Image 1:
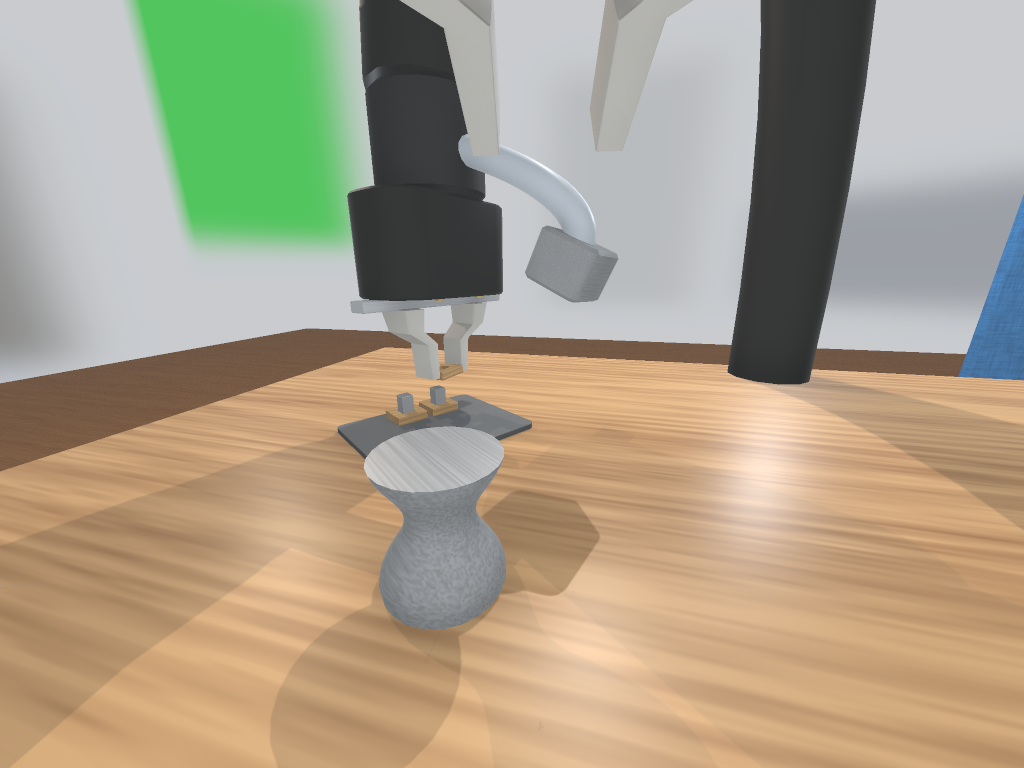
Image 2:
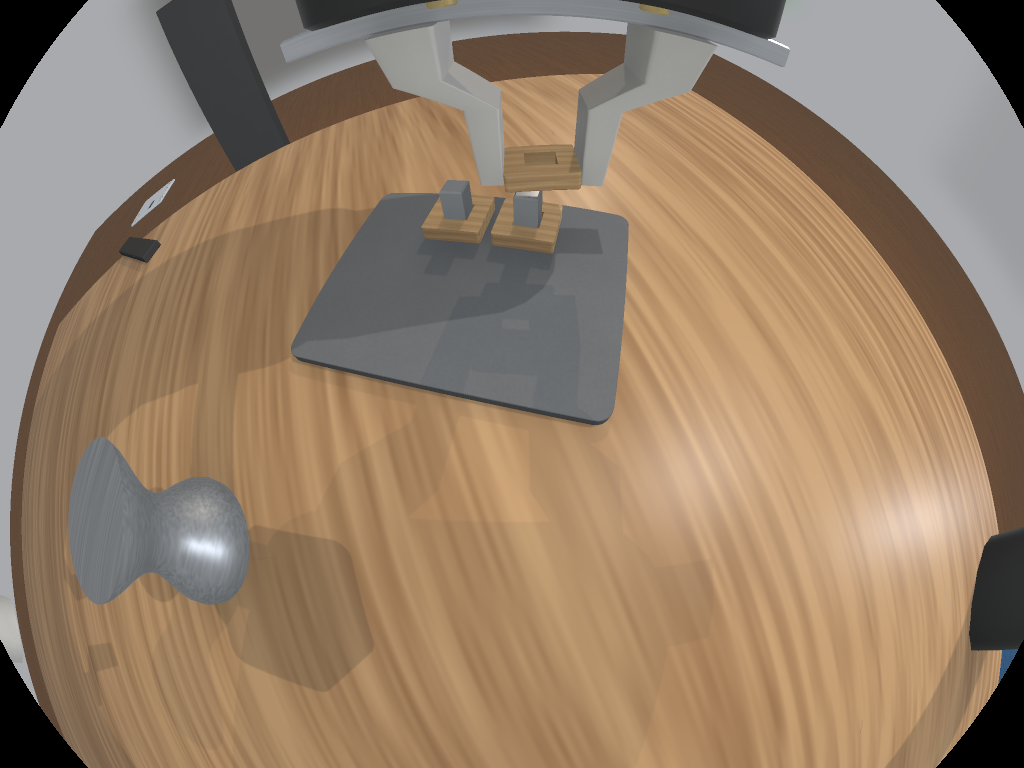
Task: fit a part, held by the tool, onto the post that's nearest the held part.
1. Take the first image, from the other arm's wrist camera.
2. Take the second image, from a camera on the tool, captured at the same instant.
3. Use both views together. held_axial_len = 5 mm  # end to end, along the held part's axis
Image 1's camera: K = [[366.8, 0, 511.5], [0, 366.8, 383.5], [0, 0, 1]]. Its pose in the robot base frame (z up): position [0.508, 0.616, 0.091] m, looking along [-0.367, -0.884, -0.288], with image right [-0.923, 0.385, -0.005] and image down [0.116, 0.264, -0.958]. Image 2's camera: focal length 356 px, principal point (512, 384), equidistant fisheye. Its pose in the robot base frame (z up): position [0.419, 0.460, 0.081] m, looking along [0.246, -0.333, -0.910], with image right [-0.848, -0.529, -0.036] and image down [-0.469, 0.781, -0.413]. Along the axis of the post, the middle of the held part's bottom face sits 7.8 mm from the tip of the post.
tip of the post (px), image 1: (437, 387)
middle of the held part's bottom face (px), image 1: (443, 375)
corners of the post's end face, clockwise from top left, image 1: (430, 387), (439, 385), (444, 387), (435, 389)
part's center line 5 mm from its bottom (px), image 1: (442, 367)
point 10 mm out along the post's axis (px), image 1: (436, 372)
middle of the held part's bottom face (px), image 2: (541, 174)
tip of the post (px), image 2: (528, 191)
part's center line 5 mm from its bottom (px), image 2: (540, 158)
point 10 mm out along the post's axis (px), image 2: (527, 163)
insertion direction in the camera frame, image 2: [0.04, 0.41, 0.91]
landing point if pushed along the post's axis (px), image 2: (540, 196)
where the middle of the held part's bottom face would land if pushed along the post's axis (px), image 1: (444, 386)
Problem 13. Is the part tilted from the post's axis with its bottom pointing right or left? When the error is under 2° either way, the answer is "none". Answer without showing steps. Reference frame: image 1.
right
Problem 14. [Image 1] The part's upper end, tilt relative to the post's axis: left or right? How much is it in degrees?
left, 6°
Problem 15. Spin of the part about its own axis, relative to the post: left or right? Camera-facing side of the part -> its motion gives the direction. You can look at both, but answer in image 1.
right
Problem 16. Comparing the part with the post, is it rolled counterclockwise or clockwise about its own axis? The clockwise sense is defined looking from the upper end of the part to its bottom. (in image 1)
counterclockwise
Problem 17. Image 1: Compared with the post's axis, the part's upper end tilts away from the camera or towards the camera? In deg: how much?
away, 1°
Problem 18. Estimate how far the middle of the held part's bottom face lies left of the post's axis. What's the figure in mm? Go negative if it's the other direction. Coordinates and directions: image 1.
-4
